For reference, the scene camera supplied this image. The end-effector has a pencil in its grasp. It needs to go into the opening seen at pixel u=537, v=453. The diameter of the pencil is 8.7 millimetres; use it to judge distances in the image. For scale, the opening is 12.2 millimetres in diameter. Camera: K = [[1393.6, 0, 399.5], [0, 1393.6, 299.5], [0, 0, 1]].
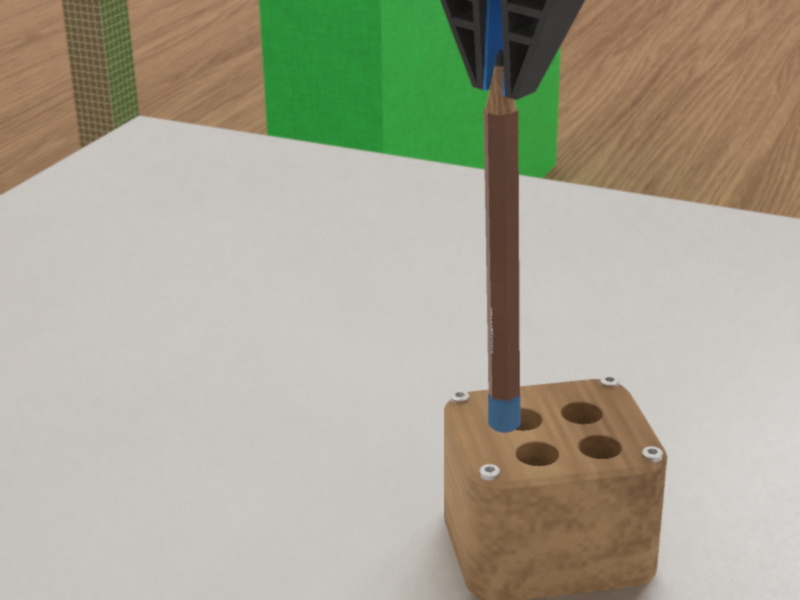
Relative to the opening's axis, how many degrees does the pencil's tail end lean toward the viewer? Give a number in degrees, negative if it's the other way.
-1
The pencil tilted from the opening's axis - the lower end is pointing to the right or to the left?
Right
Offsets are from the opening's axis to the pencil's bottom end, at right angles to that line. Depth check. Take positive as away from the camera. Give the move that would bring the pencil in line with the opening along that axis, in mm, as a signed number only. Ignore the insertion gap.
+11.1
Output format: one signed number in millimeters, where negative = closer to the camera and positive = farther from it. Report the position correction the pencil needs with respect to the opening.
11.1
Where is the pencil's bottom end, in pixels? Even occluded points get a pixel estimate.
(504, 426)
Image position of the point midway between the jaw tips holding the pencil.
(503, 89)
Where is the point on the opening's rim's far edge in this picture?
(537, 441)
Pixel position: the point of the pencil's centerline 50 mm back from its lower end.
(502, 257)
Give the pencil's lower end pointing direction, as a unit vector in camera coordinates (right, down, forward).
[0.04, 0.89, 0.45]
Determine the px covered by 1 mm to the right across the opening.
3.6
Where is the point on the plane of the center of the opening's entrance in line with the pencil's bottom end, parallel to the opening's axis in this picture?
(503, 474)
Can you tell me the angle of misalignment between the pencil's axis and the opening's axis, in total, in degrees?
2 deg
